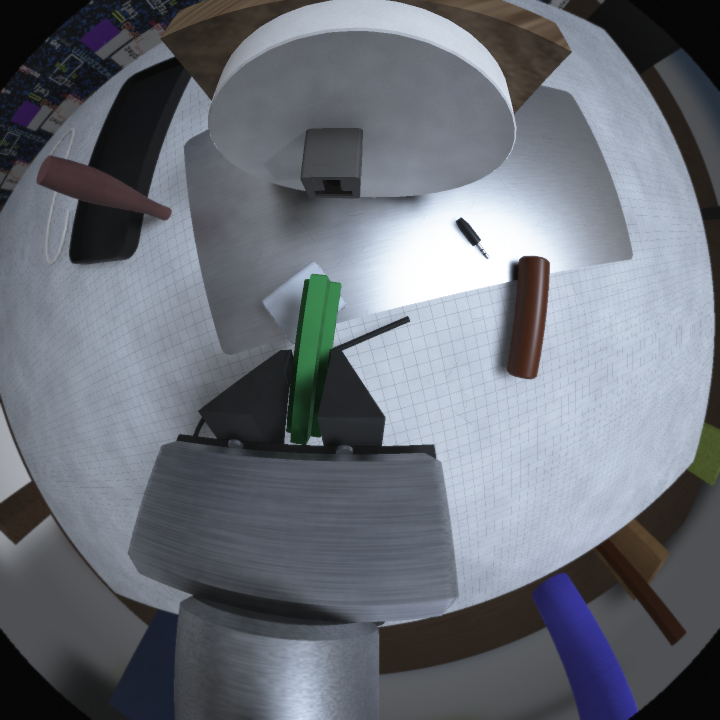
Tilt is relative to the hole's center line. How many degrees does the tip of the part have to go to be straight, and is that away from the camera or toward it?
6.9°, toward the camera

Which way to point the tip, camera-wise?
Toward the camera.

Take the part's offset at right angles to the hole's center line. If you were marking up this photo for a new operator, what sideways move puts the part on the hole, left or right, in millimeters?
Right, 2.1 mm

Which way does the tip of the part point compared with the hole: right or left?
Right

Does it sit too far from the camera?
Yes.
